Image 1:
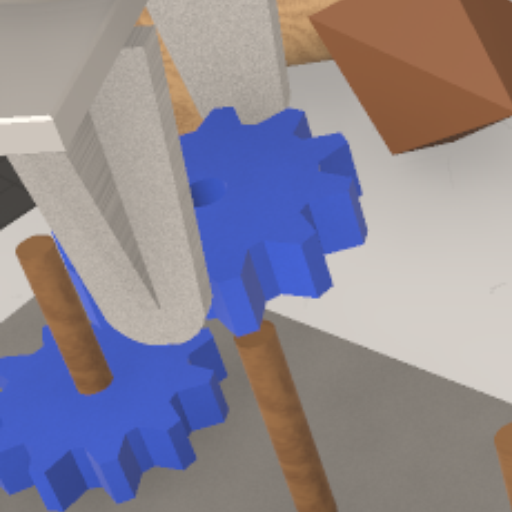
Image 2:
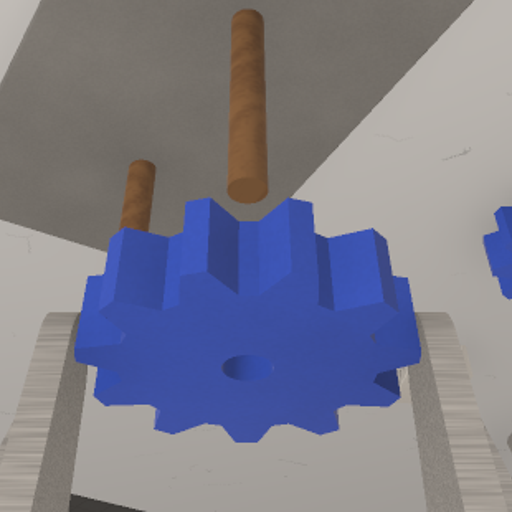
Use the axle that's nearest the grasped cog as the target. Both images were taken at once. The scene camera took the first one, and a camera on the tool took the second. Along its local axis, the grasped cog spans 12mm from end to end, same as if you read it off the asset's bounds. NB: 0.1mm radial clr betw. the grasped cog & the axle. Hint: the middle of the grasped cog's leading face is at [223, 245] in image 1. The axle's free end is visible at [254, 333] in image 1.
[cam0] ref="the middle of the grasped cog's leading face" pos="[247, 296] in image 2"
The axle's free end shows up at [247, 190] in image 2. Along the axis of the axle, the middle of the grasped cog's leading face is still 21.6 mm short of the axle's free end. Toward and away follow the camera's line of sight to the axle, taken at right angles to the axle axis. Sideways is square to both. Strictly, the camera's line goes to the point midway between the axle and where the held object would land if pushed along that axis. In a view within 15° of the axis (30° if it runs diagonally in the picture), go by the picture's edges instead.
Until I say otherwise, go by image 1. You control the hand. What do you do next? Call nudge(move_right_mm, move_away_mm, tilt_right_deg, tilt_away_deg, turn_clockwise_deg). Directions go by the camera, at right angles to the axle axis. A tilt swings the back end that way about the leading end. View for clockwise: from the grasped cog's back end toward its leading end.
nudge(0.0, 0.0, 0, 0, 0)
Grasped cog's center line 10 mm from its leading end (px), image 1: [207, 201]
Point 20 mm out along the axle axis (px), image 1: [225, 252]
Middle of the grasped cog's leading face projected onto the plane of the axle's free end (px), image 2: [247, 190]
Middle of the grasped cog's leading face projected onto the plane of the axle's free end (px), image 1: [254, 333]
